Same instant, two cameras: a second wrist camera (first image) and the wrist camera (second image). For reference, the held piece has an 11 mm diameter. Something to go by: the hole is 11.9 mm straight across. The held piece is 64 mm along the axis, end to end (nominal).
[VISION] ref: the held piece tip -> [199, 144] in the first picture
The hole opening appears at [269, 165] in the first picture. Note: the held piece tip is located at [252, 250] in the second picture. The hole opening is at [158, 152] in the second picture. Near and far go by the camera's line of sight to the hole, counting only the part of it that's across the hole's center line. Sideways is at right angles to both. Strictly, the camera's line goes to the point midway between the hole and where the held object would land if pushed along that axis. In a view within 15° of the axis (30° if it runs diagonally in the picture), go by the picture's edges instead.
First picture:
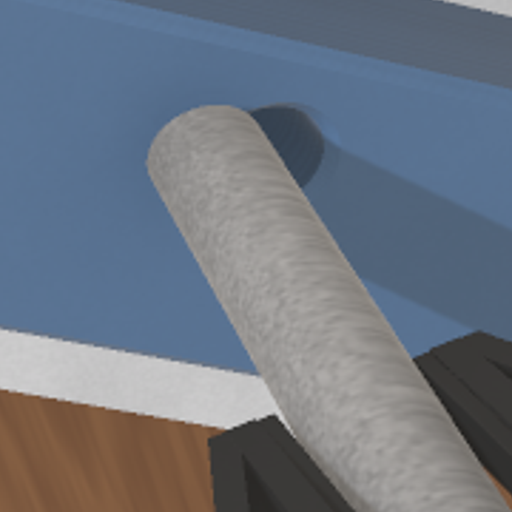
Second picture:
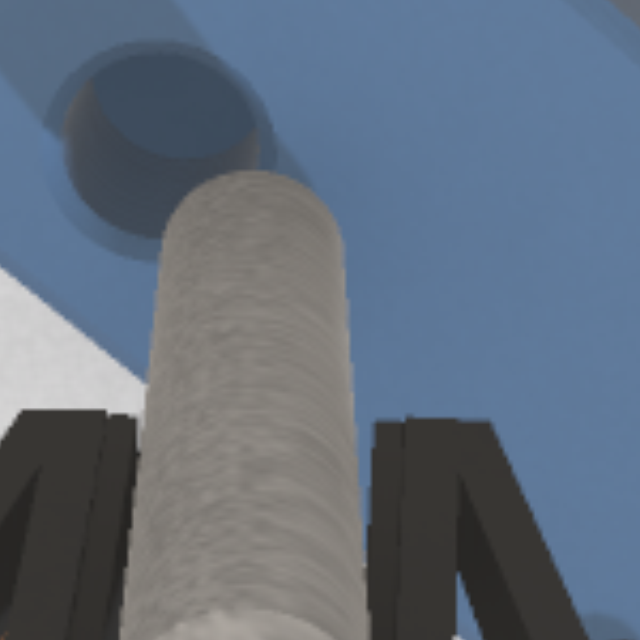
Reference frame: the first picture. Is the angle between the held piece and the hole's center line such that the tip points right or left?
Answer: Right

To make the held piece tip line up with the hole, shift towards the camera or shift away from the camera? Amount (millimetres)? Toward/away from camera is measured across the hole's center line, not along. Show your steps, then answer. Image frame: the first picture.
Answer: The first picture: tip at [199, 144], hole at [269, 165]
The second picture: tip at [252, 250], hole at [158, 152]
Let g be the gap along the axis, d the offset away from the first picture's camera, and s the offset to the right in the first picture
s ≈ -3.9 mm
In the first picture it looks -5.2 mm out along the axis: 0.66 g + 0.75 d + 0.01 s = -5.2
In the second picture it looks 4.0 mm out along the axis: 0.33 g - 0.8 d + 0.5 s = 4.0
Solving: g = 0.4 mm, d = -7.3 mm
Answer: Away, 7.3 mm
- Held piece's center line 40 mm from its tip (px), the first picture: [375, 434]
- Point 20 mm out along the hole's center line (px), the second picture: [122, 270]
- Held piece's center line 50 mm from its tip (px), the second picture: [245, 600]
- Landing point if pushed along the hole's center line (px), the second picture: [253, 248]
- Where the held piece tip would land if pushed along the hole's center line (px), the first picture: [198, 142]

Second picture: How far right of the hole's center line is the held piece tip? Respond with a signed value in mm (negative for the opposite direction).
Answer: 6.9

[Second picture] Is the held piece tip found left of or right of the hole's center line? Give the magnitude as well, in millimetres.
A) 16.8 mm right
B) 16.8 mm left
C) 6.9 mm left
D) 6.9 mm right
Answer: D
